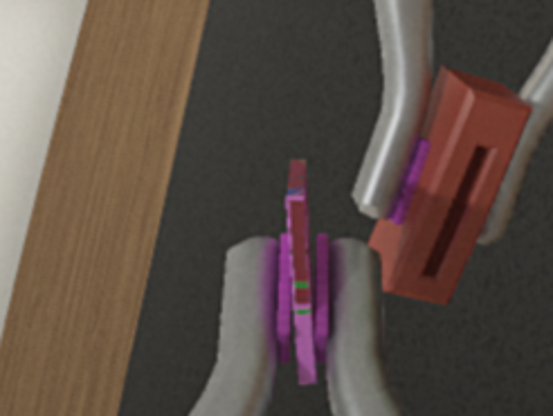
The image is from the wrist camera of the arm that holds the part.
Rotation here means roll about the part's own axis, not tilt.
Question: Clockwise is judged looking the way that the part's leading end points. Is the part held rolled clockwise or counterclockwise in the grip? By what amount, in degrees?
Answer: counterclockwise, 5°

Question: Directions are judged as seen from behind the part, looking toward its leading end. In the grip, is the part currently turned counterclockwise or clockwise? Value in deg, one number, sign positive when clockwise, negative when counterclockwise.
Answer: -5

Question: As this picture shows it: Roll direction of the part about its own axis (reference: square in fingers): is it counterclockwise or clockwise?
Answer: counterclockwise
